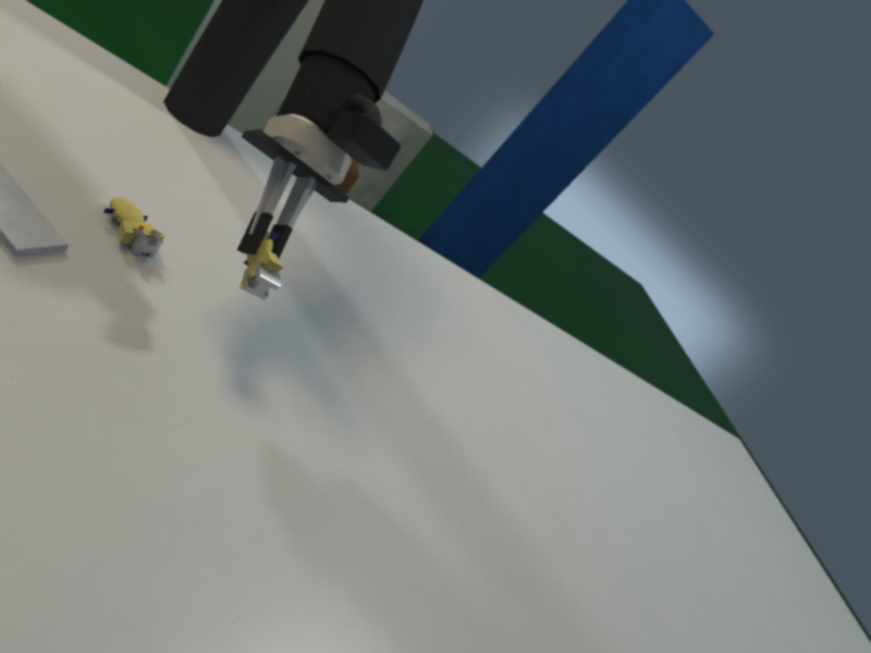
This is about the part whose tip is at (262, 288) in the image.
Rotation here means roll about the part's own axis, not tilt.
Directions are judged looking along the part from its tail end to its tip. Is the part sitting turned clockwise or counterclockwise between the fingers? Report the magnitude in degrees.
clockwise, 2°
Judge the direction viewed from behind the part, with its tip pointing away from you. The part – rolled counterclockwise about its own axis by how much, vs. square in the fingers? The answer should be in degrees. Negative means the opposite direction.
-2
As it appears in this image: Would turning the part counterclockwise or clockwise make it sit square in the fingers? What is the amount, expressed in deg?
clockwise, 2°
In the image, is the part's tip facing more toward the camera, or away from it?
toward
